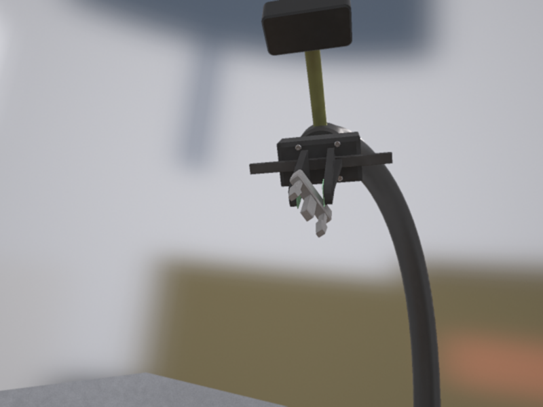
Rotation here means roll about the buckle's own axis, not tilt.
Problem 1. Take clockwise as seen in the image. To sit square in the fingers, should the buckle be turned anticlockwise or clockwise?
Clockwise
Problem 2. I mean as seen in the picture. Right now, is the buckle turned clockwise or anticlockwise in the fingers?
Anticlockwise
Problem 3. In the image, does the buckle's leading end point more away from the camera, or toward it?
Toward
